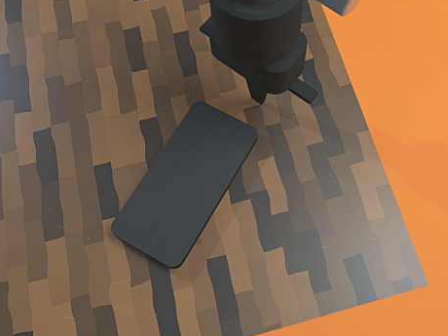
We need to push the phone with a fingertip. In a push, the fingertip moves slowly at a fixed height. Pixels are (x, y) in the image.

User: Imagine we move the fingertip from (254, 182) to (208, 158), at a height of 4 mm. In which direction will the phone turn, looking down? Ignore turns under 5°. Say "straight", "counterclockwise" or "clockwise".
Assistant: counterclockwise
